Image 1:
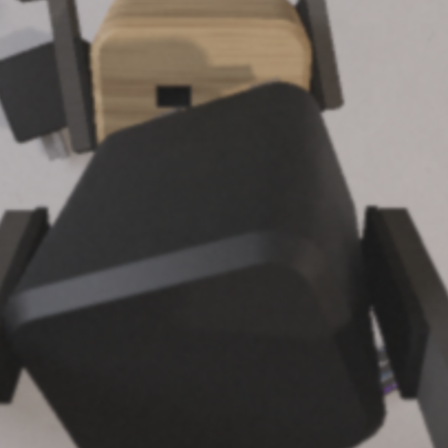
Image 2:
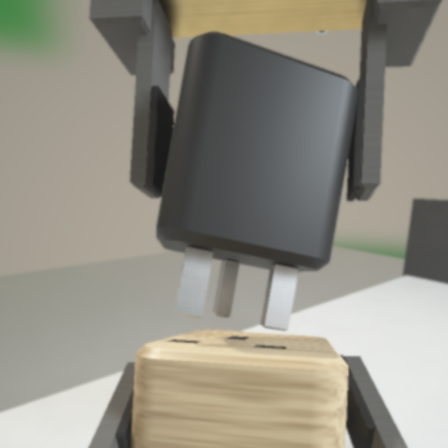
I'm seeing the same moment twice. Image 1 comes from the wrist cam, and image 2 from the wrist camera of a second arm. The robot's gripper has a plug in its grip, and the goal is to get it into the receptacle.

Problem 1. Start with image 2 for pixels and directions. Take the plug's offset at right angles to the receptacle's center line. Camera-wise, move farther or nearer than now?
Farther
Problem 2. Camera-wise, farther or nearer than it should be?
Nearer
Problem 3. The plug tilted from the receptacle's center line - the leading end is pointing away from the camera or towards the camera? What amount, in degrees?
Away, 1°
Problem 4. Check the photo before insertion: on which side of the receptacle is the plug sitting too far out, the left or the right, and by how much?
The left, 2.5 mm
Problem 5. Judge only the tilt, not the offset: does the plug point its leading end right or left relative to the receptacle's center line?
Left
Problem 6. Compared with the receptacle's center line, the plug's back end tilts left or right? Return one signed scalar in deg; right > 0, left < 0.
7
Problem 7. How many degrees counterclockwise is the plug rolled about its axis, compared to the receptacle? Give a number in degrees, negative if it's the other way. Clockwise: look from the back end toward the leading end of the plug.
22
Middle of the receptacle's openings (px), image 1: (223, 134)
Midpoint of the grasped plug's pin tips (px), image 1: (234, 141)
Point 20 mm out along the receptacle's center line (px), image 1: (225, 182)
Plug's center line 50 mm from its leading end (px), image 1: (204, 306)
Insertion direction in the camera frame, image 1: [-0.02, -0.41, 0.91]
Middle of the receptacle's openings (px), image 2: (233, 340)
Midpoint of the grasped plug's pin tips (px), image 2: (225, 318)
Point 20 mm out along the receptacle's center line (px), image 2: (237, 268)
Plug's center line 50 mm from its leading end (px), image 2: (256, 138)
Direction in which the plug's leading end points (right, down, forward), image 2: [-0.17, 0.99, 0.00]
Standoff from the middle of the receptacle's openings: 6.0 mm
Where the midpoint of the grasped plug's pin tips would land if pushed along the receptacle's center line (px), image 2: (224, 340)
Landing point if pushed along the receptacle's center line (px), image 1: (233, 128)
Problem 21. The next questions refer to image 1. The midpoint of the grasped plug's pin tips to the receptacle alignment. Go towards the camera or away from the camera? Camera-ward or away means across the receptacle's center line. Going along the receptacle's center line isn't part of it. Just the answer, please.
Away
